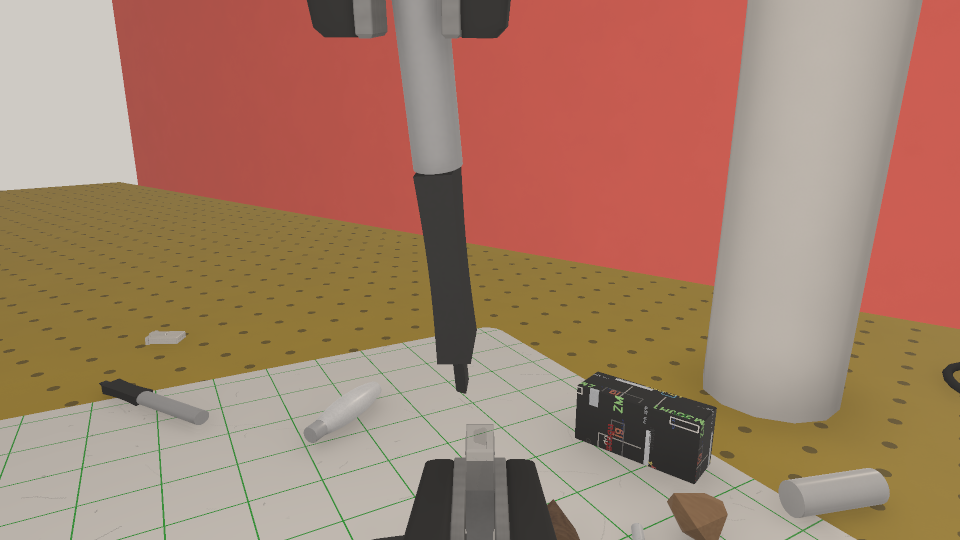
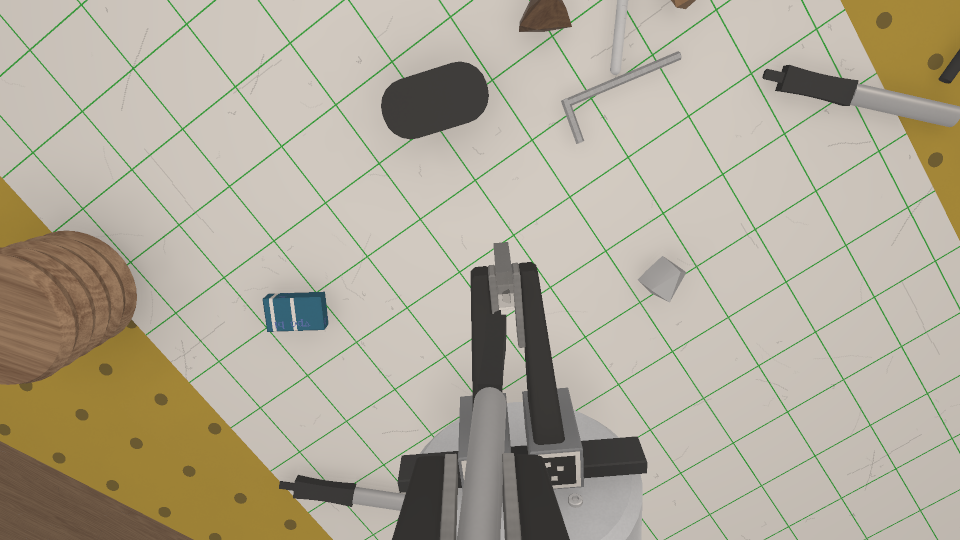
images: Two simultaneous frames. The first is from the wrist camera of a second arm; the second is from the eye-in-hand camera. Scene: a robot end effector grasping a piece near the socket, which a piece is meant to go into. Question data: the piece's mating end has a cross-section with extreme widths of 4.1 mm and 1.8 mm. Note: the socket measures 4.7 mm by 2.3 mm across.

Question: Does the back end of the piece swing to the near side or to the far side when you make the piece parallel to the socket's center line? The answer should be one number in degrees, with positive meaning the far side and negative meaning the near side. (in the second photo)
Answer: 0
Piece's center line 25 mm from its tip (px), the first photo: (447, 246)
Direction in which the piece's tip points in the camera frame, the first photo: [0.08, 0.91, 0.41]
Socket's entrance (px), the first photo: (480, 436)
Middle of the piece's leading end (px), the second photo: (497, 316)
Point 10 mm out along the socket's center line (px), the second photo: (508, 313)

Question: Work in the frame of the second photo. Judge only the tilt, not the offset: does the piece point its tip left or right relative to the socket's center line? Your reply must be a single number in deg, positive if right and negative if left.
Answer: 5

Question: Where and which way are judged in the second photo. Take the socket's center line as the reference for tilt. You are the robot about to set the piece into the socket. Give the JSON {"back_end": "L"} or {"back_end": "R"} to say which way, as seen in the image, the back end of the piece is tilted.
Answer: {"back_end": "L"}
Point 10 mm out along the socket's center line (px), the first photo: (480, 388)
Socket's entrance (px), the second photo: (506, 296)
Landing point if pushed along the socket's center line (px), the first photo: (463, 437)
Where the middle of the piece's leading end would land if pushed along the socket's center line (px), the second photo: (496, 298)
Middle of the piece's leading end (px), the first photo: (462, 386)

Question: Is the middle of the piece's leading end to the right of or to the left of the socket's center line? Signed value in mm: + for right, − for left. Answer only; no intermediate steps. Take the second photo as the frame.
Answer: -2.9
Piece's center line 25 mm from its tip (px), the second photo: (492, 370)

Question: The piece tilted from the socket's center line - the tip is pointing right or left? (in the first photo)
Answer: Right

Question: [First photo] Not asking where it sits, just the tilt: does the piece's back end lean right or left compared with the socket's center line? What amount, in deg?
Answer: 5° left
